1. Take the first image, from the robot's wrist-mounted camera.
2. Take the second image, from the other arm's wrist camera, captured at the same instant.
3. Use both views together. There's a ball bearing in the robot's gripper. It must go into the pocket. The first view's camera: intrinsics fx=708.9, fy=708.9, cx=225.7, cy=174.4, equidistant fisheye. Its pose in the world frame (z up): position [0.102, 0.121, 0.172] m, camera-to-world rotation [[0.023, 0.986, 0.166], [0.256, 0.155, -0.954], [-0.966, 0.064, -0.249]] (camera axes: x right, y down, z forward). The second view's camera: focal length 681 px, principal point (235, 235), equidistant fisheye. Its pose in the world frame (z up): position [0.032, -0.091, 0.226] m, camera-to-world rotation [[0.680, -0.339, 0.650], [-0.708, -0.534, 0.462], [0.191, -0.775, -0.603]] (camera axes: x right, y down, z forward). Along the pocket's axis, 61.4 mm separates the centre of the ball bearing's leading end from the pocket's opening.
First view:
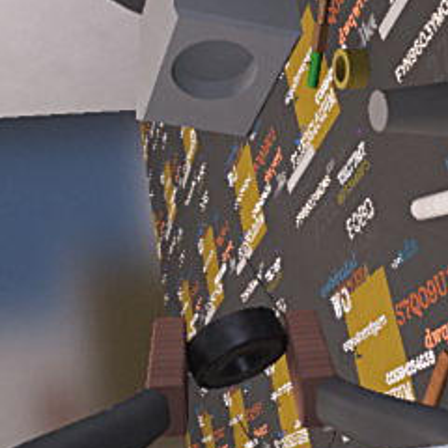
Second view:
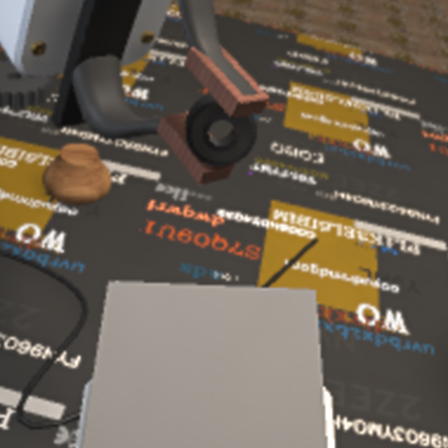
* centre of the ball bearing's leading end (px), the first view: (230, 336)
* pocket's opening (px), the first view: (214, 71)
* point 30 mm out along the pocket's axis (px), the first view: (221, 179)
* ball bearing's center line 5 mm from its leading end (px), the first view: (241, 359)
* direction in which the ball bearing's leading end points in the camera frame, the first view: [-0.40, -0.72, 0.56]
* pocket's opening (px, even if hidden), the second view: (192, 324)
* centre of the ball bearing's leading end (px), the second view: (221, 133)
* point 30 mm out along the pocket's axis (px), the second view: (199, 214)
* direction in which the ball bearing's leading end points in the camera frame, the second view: [0.14, 0.46, -0.88]
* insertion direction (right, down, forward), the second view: [-0.01, 0.72, -0.69]
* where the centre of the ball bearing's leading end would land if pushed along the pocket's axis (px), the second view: (214, 329)
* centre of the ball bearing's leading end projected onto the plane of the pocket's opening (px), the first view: (214, 84)
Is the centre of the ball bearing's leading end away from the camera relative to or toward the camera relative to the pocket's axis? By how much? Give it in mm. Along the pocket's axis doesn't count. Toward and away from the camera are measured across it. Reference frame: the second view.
away, 1.3 mm
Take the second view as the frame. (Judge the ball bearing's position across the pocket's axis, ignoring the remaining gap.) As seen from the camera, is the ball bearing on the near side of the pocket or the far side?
far
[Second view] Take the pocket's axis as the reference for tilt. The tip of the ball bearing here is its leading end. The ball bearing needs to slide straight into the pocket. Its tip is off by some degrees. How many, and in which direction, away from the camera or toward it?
19 degrees, toward the camera.
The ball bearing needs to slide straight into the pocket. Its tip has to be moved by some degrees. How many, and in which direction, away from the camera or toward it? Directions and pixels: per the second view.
19 degrees, away from the camera.
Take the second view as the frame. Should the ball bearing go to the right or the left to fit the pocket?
It should go to the left.
